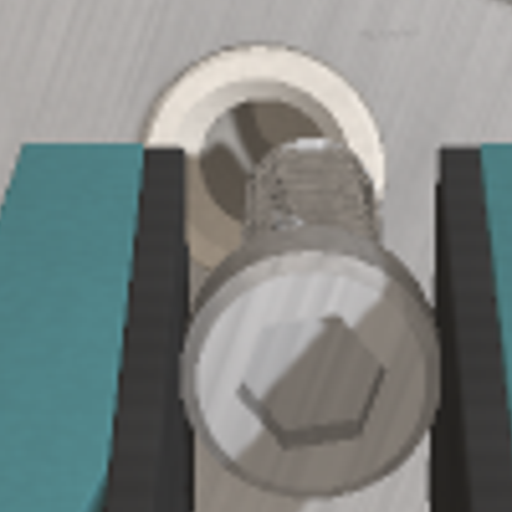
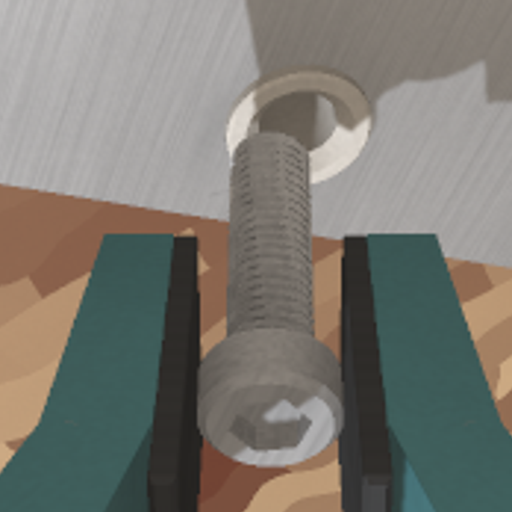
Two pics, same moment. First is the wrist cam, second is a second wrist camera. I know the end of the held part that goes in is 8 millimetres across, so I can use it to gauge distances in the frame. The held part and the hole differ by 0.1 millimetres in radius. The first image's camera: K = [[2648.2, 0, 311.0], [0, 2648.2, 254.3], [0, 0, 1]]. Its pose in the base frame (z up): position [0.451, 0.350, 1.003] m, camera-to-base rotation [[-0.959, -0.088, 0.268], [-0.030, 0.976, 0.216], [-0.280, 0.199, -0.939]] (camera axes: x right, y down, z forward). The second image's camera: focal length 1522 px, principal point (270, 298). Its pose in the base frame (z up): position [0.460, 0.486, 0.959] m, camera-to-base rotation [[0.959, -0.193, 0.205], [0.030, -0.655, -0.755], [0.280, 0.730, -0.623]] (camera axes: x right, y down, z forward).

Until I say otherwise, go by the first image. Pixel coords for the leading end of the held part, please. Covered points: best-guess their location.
(311, 199)
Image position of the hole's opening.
(261, 169)
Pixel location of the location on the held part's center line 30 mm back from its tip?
(311, 356)
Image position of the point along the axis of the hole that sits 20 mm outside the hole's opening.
(196, 252)
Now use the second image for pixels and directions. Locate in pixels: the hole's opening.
(300, 134)
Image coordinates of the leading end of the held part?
(270, 160)
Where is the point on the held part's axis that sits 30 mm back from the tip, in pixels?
(270, 389)
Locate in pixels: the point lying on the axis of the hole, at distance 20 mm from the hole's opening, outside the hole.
(337, 273)
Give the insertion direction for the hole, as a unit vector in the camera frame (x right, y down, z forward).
[-0.16, -0.72, 0.68]
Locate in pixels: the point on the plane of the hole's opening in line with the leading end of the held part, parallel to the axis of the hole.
(263, 132)
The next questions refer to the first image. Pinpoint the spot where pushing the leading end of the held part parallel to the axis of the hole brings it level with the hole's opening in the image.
(322, 183)
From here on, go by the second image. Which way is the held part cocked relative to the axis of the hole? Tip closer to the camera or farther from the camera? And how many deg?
farther, 3 degrees
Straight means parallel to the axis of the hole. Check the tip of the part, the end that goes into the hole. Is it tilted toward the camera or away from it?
Away from it
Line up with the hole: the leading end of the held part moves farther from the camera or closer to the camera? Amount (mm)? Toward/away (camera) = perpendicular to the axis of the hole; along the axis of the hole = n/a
farther, 1 mm
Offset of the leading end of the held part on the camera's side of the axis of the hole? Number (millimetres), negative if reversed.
1
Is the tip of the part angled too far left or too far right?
Too far right
